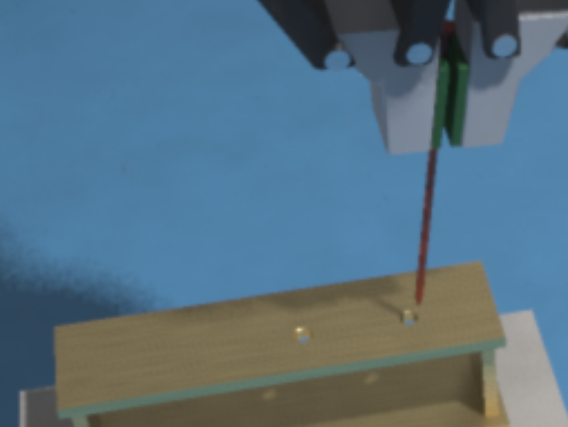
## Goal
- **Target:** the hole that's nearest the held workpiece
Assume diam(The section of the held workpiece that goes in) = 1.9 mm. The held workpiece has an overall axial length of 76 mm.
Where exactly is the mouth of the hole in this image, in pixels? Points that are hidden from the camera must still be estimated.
(408, 317)
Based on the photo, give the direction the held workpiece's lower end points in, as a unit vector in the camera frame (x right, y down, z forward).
[-0.10, 0.63, 0.77]
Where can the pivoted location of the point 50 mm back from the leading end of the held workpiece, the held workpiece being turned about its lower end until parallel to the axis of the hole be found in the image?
(400, 112)
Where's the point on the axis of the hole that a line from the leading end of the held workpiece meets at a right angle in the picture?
(407, 300)
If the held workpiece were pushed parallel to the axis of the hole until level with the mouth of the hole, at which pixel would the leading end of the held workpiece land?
(419, 323)
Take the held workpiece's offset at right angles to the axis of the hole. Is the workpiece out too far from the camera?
No
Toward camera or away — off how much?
2.5 mm toward the camera.
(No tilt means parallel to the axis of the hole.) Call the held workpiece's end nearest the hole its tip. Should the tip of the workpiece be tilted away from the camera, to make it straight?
No
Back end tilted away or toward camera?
toward
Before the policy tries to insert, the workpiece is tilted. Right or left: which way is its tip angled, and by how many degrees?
Left, 7 degrees
